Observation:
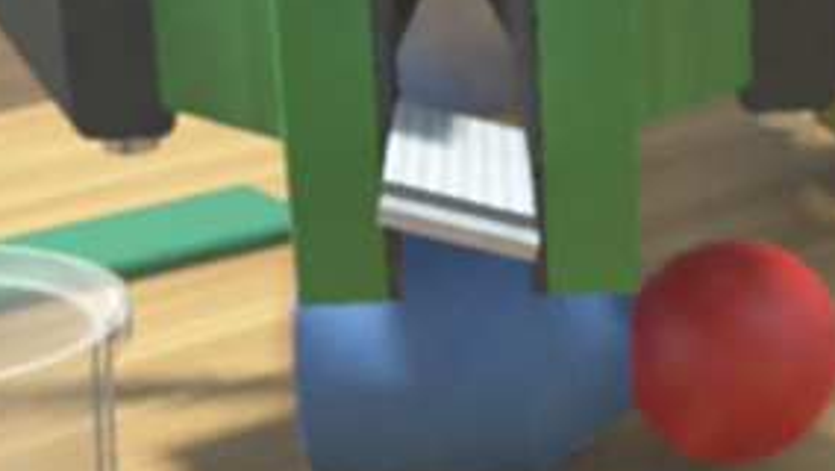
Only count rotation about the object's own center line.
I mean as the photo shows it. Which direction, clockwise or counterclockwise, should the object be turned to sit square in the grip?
counterclockwise

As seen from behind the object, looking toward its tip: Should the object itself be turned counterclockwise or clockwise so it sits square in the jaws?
clockwise

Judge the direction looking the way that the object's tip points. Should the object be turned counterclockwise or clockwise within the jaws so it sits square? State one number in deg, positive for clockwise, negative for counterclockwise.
16.2

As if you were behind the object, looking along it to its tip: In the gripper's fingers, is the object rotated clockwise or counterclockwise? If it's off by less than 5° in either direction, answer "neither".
counterclockwise
